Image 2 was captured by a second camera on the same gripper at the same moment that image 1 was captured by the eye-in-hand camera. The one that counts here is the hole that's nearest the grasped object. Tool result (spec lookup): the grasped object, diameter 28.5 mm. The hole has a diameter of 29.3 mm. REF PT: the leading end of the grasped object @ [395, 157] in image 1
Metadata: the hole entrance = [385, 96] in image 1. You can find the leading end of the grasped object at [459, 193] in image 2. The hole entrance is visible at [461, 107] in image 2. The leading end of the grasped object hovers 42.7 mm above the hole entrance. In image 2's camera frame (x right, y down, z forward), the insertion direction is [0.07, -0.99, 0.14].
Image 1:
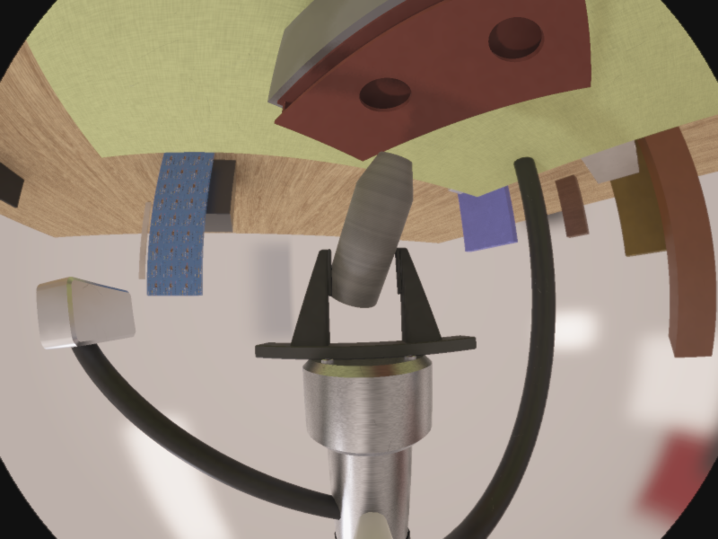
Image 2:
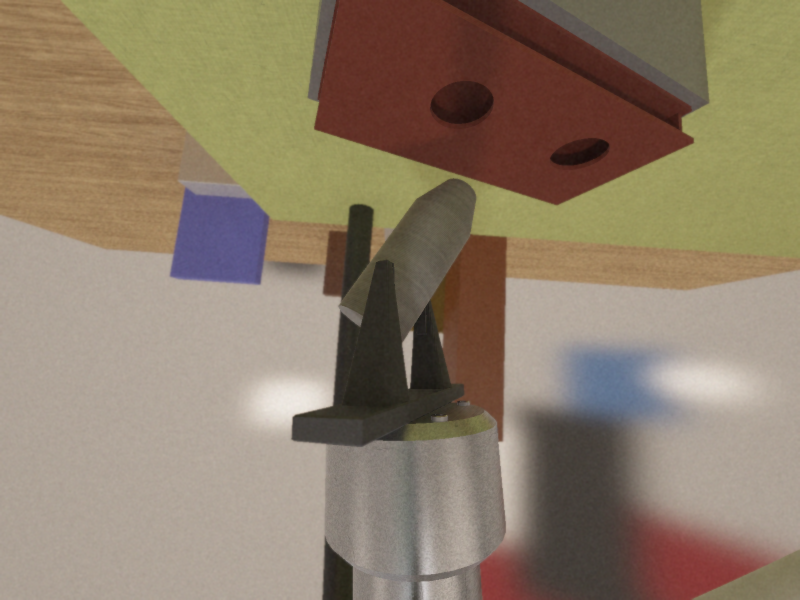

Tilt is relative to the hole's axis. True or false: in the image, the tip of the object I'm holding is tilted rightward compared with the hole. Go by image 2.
True
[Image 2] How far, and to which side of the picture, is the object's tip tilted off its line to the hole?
26° to the right
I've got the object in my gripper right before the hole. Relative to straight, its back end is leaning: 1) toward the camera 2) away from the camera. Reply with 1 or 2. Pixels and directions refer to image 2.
1
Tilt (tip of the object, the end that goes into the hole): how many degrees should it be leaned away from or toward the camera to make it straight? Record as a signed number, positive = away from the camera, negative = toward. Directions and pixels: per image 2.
-15°
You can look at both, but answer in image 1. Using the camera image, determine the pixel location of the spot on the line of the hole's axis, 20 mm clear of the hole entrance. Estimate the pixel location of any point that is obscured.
[389, 122]
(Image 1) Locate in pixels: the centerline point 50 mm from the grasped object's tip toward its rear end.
[364, 253]
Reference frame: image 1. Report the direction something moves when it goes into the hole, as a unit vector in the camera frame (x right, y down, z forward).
[-0.05, -0.99, 0.09]
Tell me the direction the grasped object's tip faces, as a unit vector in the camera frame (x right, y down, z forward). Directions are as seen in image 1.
[0.30, -0.91, -0.29]
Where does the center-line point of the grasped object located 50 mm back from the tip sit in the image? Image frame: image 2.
[400, 280]
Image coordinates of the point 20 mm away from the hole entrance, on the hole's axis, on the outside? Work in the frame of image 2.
[459, 146]
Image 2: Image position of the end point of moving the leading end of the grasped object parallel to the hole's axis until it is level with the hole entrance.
[463, 108]
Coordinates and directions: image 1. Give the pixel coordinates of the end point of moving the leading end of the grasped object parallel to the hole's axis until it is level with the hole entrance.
[387, 95]
